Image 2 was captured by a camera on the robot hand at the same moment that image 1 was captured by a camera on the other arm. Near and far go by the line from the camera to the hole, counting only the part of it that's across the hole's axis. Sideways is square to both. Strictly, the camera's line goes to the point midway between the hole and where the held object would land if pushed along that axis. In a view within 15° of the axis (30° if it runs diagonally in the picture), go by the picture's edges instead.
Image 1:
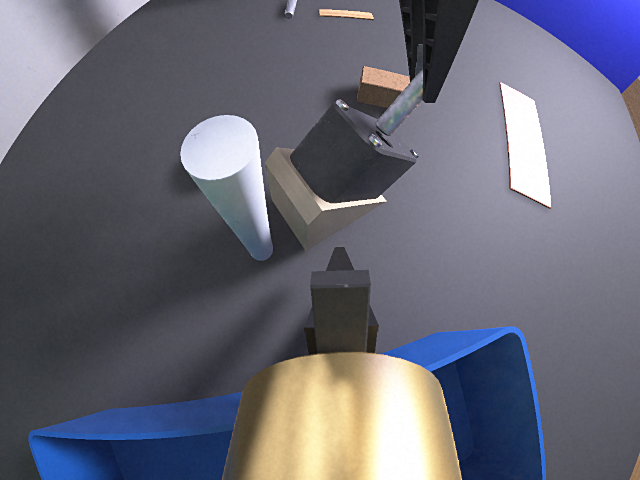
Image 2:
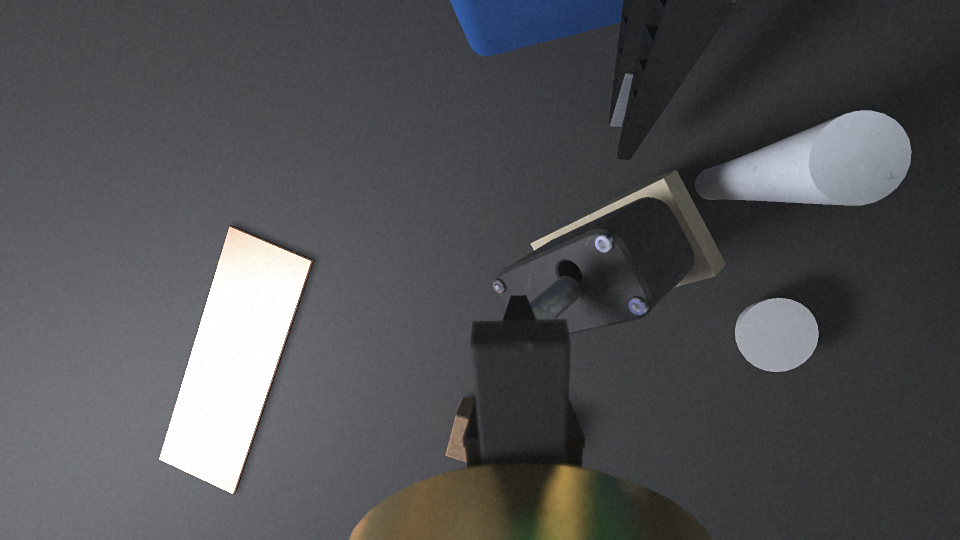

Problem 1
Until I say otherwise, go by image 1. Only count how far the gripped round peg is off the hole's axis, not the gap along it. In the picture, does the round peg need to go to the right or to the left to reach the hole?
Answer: It needs to go to the right.
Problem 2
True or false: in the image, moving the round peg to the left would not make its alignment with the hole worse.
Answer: False
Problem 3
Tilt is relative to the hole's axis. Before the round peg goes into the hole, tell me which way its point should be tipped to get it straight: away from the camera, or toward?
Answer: Toward
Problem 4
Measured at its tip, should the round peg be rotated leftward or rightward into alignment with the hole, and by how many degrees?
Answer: Leftward, 3°
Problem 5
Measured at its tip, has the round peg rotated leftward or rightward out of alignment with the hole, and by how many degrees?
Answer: Rightward, 3°
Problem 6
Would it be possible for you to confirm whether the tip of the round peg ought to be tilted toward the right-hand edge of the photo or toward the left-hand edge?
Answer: It ought to be tilted toward the left-hand edge.
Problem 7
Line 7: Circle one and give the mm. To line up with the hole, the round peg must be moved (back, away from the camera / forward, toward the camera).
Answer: Forward, toward the camera, 2.0 mm
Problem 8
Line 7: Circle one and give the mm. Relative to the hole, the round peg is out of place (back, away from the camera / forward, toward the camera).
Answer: Back, away from the camera, 2.0 mm
